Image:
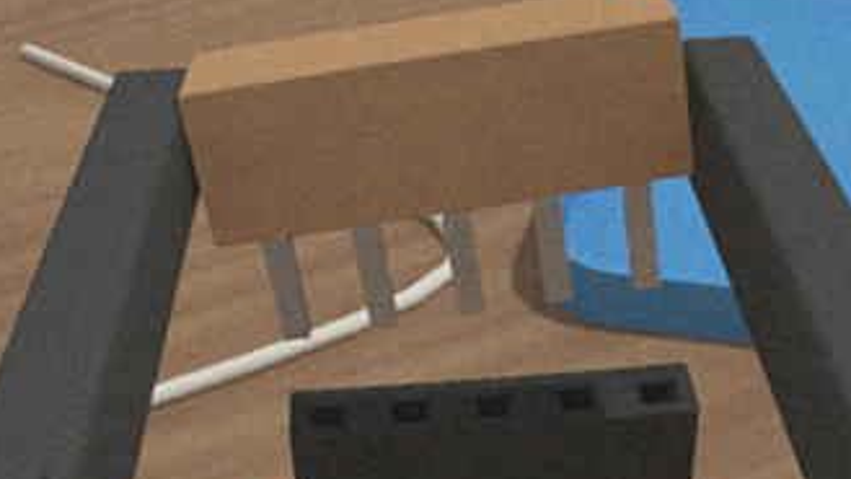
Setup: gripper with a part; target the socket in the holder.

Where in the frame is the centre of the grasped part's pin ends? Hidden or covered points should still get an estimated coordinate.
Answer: [471, 308]
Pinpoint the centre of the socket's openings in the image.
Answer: [493, 402]
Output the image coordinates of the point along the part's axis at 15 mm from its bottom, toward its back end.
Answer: [446, 160]
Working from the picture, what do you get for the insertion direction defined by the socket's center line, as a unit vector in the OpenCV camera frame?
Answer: [0.07, 0.86, 0.50]
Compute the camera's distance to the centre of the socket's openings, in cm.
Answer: 13.9 cm
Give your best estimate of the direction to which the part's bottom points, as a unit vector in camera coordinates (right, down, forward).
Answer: [0.18, 0.90, 0.41]
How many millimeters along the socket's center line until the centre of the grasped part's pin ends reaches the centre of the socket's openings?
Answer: 12.5 mm
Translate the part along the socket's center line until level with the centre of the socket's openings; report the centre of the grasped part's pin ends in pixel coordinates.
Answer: [474, 412]
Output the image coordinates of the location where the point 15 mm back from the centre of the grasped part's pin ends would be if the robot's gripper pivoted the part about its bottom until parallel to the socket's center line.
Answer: [466, 166]
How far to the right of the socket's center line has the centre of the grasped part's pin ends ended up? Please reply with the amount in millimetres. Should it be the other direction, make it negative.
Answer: -1.8
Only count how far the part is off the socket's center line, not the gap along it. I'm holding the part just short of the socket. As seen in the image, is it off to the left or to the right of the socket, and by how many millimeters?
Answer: To the left, 1.8 mm
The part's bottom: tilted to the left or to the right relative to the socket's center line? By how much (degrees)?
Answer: 7° right
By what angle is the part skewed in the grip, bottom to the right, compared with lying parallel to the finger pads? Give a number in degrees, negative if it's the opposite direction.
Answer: 6
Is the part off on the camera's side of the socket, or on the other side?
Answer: the camera's side
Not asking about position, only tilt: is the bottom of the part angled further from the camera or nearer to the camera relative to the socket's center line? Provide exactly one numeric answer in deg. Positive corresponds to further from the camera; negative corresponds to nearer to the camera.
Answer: -5
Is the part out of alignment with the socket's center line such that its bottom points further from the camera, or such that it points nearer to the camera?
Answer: nearer
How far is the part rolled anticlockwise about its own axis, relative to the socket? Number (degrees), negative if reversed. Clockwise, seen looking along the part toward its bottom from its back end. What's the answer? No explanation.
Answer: -1
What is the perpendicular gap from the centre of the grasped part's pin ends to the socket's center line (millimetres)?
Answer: 2.3
